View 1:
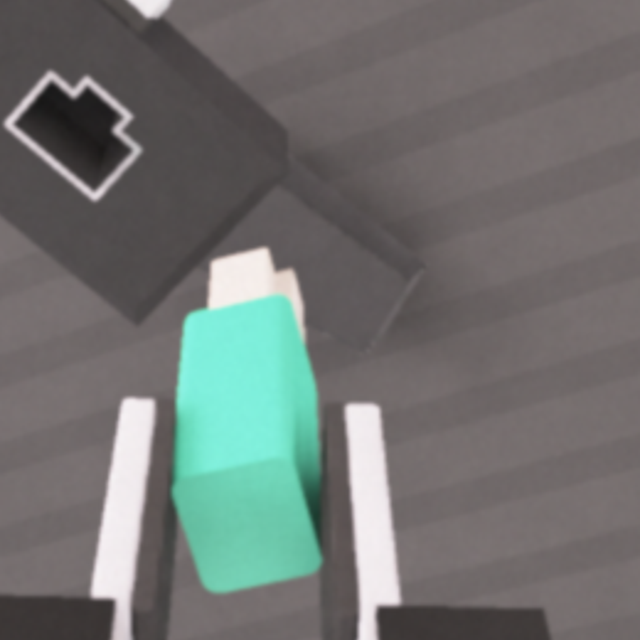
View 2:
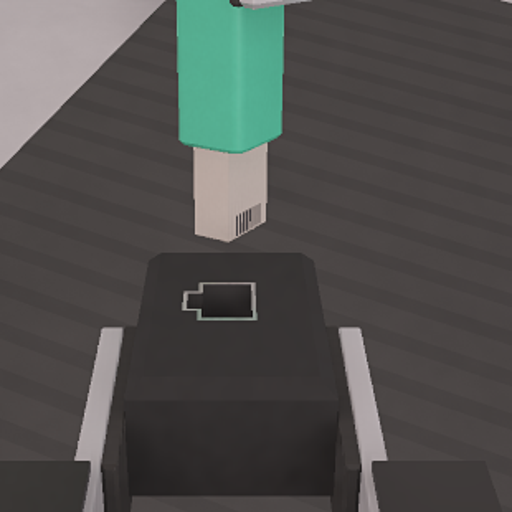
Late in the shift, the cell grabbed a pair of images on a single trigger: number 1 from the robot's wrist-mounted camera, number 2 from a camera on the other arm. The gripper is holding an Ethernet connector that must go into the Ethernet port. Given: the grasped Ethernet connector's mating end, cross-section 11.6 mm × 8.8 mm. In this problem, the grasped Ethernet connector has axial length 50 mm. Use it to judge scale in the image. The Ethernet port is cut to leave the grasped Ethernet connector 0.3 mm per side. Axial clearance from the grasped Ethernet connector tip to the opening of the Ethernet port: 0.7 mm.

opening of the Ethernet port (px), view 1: [73, 137]
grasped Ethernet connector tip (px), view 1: [252, 297]
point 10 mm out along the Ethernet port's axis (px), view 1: [64, 169]
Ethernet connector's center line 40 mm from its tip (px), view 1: [248, 472]
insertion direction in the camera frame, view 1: [0.01, -0.54, 0.84]
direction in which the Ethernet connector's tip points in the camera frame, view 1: [0.01, -0.54, 0.84]
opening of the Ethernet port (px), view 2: [227, 301]
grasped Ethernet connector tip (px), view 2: [231, 228]
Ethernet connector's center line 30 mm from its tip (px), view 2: [231, 43]
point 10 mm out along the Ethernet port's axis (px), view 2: [226, 235]
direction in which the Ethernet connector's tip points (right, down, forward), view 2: [0.00, 0.88, 0.48]
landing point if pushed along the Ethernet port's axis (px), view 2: [231, 233]
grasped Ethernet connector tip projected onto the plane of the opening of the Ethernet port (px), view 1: [252, 295]

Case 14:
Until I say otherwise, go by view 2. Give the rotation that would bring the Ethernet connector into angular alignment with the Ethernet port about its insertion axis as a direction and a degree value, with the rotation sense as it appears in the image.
anticlockwise 33 deg

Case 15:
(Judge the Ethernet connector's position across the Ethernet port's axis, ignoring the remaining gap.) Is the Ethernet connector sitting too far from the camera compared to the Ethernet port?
Yes

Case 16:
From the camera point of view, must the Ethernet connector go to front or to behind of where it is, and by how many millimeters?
To front, 28.0 mm

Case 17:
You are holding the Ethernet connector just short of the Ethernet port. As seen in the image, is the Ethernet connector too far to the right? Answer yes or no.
Yes

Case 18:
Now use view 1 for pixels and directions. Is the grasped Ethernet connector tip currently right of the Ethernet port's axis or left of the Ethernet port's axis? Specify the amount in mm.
right, 23.0 mm

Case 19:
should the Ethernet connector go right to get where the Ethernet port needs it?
no
